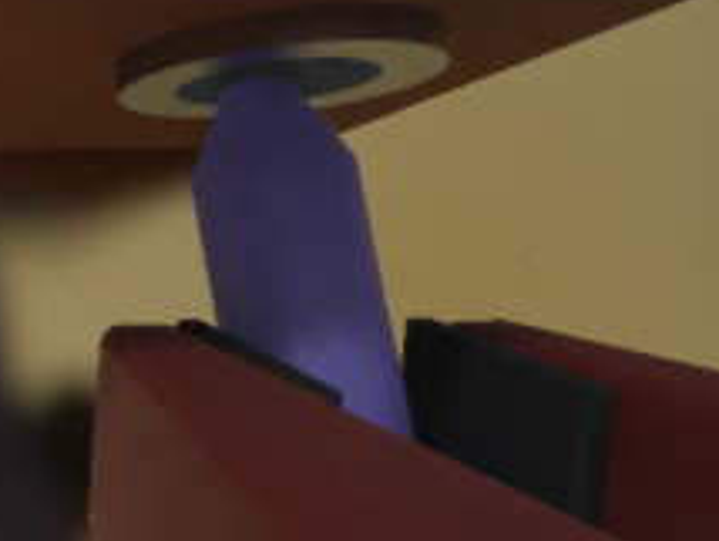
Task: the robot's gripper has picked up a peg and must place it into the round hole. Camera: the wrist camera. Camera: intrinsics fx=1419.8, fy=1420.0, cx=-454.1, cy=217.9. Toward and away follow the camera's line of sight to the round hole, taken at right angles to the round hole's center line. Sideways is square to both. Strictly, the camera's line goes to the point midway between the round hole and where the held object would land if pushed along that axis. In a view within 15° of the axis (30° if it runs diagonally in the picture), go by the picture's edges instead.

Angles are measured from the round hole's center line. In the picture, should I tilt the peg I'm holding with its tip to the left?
No
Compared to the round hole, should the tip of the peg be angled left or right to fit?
Right.
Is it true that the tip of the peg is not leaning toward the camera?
No
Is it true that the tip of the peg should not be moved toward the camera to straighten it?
Yes
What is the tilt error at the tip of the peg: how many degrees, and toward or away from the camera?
3° toward the camera
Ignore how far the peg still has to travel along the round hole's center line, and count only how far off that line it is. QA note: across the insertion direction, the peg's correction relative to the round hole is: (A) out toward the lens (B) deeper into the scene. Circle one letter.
B
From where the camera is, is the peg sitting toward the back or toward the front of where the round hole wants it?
front
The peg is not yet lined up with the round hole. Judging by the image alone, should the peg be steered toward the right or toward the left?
Toward the right
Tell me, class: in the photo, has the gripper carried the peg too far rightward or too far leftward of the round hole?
It has carried it too far leftward.
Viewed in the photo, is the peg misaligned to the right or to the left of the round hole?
Left
